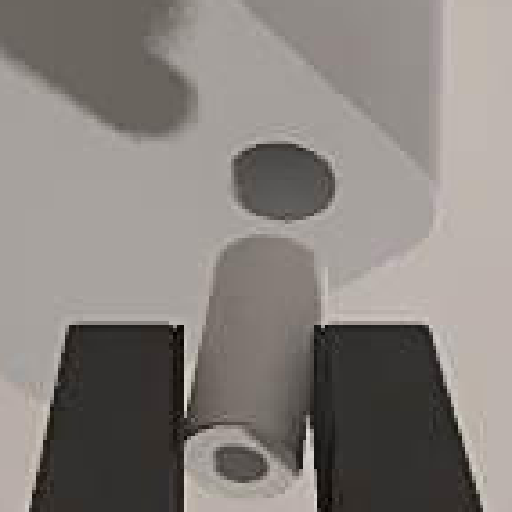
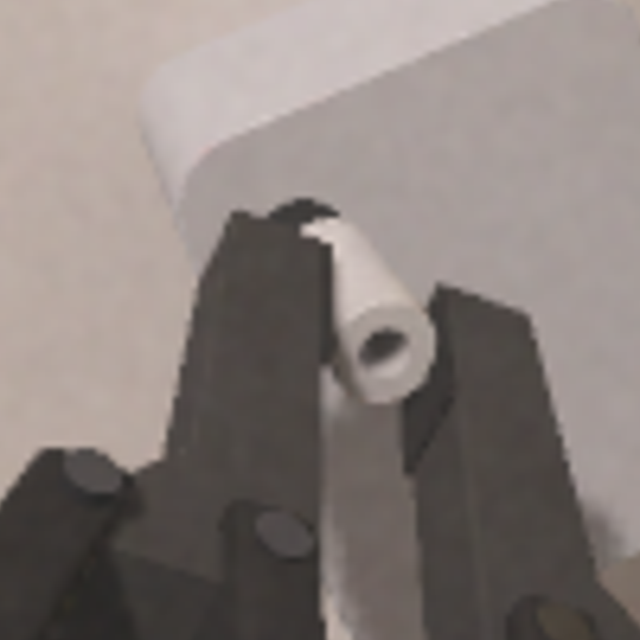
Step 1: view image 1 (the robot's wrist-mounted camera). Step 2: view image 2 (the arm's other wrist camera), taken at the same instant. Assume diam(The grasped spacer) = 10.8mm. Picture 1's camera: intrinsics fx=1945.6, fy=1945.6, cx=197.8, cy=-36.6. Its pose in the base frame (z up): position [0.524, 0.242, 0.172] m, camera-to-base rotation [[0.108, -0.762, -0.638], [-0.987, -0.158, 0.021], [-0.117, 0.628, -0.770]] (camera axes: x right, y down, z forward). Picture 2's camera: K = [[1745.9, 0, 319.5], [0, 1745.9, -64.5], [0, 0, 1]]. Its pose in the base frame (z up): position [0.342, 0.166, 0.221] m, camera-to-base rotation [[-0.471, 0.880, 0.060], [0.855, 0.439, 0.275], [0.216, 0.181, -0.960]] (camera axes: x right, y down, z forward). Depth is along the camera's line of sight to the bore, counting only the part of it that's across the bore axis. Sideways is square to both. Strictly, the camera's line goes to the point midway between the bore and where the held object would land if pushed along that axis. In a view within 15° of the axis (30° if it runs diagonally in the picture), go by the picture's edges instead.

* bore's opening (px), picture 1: (281, 182)
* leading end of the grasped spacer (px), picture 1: (271, 274)
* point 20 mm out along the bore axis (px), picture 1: (262, 339)
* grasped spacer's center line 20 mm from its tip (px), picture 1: (242, 444)
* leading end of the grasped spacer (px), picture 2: (326, 266)
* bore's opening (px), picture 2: (301, 245)
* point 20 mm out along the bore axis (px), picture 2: (341, 313)
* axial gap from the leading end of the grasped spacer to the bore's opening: 10.7 mm
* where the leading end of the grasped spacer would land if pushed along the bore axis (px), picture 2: (306, 232)
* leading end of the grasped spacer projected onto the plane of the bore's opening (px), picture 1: (281, 193)
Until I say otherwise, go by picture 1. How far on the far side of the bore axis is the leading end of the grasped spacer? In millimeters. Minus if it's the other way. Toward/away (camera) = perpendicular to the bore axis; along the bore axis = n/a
1.6
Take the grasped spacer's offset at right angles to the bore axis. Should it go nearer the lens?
Yes
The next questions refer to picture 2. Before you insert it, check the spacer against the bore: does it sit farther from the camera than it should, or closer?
Closer
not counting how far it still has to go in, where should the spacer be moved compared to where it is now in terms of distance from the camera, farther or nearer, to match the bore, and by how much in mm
farther, 1.1 mm
